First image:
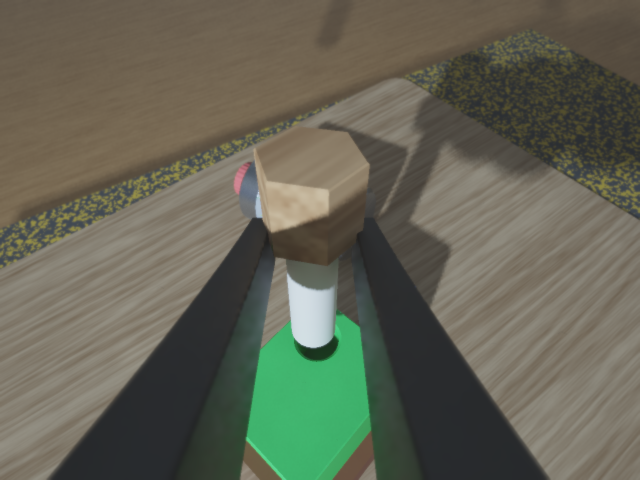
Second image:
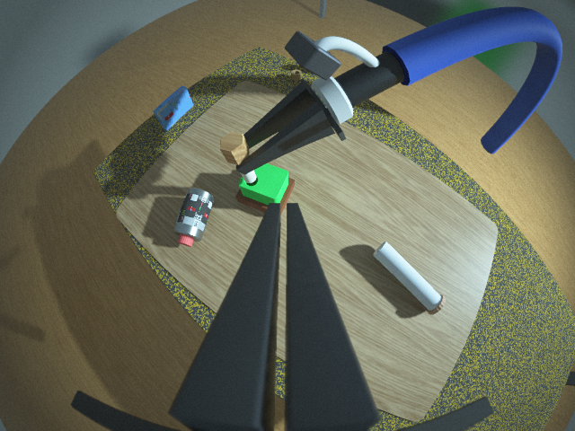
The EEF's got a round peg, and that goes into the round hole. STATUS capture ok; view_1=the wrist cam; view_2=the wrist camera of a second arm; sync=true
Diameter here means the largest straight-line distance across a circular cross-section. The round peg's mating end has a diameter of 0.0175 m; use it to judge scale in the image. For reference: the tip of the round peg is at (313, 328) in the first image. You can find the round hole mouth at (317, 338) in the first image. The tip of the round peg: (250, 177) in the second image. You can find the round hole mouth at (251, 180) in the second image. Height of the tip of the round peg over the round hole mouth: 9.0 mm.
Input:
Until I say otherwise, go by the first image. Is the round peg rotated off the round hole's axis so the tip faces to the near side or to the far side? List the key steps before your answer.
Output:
Tip at (313, 328)
50 mm back along its center line: (311, 241)
If it were straight, that would be at (301, 256)
The difference has a component of 13.7 px to the far side
At about 2.55 px/mm, that's 13.7 / 2.55 = 5.4 mm
Its top leans asin(5.4 / 50) = 6° that way, so its tip points to the near side
=> Near side

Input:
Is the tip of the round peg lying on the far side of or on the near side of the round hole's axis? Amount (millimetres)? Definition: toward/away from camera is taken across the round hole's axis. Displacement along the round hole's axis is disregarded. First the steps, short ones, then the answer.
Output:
The first image: tip at (313, 328), round hole at (317, 338)
The second image: tip at (250, 177), round hole at (251, 180)
Let g be the gap along the axis, d the offset away from the first image's camera, and s the offset to the right in the first image
s ≈ -0.9 mm
In the first image it looks 4.3 mm out along the axis: 0.42 g + 0.91 d + 0.01 s = 4.3
In the second image it looks 3.7 mm out along the axis: 0.51 g - 0.17 d + 0.84 s = 3.7
Solving: g = 8.9 mm, d = 0.6 mm
=> Far side, 0.6 mm

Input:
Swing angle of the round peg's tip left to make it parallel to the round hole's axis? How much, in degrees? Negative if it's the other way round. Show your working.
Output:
Tip at (313, 328)
50 mm back along its center line: (311, 241)
If it were straight, that would be at (301, 256)
The difference has a component of 12.4 px right
At about 3.18 px/mm, that's 12.4 / 3.18 = 3.9 mm
Its top leans asin(3.9 / 50) = 4° that way, so its tip points left
=> -4
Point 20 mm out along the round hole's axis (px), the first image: (314, 316)
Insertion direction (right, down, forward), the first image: [0.06, 0.61, 0.79]
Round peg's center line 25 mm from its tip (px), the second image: (245, 168)
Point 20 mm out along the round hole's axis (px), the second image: (249, 173)
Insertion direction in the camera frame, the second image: [0.00, 0.35, 0.94]
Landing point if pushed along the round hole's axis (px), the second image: (251, 180)
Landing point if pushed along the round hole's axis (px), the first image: (315, 337)
